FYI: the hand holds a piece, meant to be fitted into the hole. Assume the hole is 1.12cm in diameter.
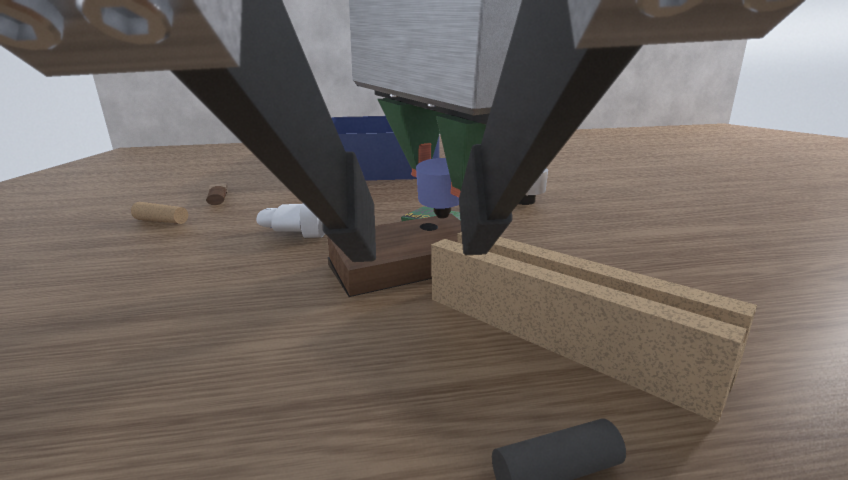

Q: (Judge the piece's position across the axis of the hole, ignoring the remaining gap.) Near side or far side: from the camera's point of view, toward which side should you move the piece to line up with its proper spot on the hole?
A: Near side
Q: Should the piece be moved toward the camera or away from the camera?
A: toward the camera
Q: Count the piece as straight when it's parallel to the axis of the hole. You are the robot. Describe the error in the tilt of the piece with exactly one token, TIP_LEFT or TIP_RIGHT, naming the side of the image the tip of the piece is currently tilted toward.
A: TIP_RIGHT
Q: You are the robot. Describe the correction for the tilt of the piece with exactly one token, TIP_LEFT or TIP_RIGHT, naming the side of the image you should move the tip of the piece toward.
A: TIP_LEFT
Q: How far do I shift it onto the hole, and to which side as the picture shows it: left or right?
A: 8.0 mm to the left
